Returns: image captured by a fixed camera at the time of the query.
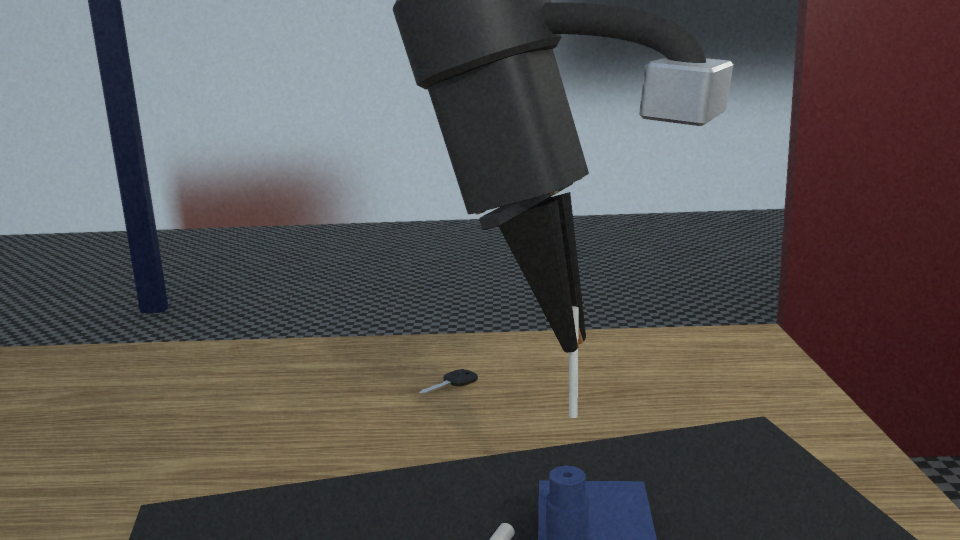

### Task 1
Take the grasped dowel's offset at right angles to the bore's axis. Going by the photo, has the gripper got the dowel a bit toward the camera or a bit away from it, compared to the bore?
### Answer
A bit away from the camera, 8 mm.
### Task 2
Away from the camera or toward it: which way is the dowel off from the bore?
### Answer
away
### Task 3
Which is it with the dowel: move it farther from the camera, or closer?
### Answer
Move it closer to the camera, 8 mm.
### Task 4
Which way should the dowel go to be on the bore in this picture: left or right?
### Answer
left
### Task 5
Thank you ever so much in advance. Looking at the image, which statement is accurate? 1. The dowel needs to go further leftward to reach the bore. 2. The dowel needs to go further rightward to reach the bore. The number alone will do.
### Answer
1
